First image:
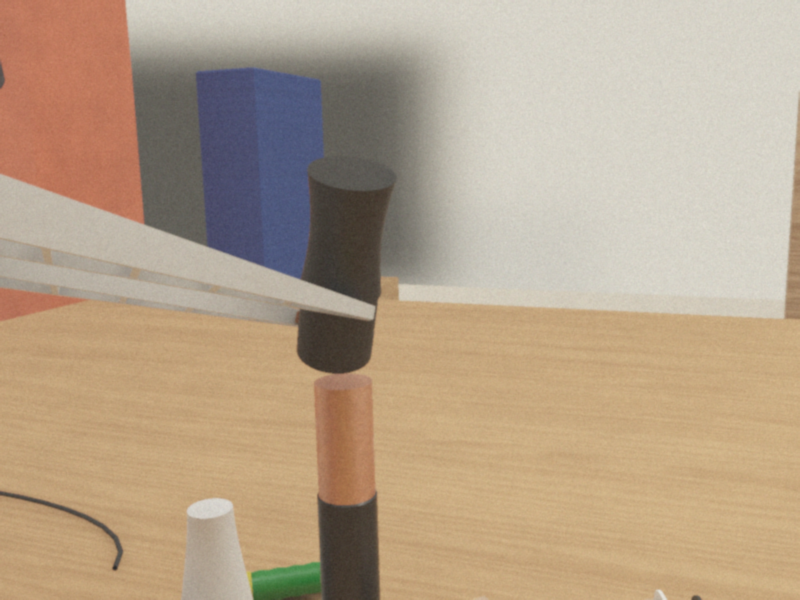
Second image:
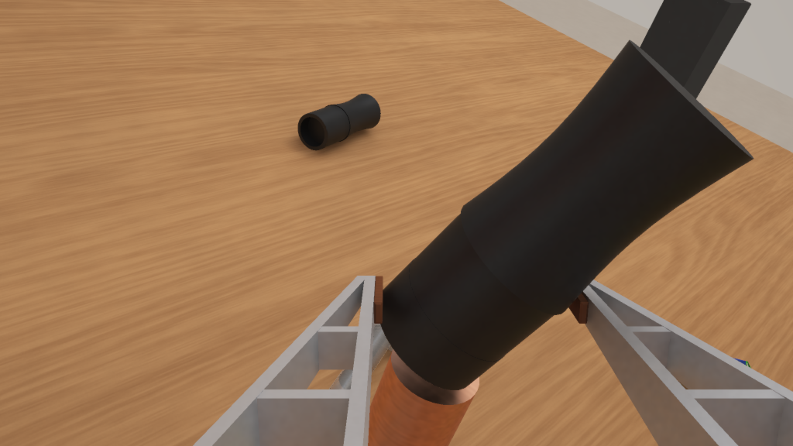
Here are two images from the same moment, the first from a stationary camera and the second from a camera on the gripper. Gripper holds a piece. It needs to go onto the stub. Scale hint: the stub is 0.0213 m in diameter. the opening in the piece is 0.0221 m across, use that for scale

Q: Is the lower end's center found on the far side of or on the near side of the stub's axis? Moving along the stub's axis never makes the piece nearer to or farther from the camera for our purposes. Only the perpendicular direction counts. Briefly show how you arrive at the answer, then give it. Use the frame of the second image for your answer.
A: The second image: lower end at (426, 335), stub at (435, 367)
The first image: lower end at (334, 351), stub at (343, 381)
Let g be the gap along the axis, d the offset away from the second image's camera, and s the offset to the right in the second image
s ≈ -4.8 mm
In the second image it looks 5.3 mm out along the axis: 0.74 g + 0.68 d + 0.01 s = 5.3
In the first image it looks -2.9 mm across the axis (right is positive): 1.0 d - 0.01 s = -2.9
Solving: g = 9.9 mm, d = -2.9 mm
Answer: near side
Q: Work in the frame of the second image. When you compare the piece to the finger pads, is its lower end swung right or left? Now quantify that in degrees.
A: left, 38°
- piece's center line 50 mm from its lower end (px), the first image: (346, 230)
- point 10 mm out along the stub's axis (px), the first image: (342, 354)
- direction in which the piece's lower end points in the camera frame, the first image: [-0.13, 0.85, 0.50]
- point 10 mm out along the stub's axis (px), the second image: (449, 336)
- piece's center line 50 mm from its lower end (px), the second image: (599, 180)
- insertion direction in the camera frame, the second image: [-0.28, 0.80, 0.54]
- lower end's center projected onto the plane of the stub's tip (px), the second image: (413, 366)
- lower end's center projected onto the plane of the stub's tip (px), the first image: (335, 378)
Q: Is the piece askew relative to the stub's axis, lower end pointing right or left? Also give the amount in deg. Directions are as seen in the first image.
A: left, 7°
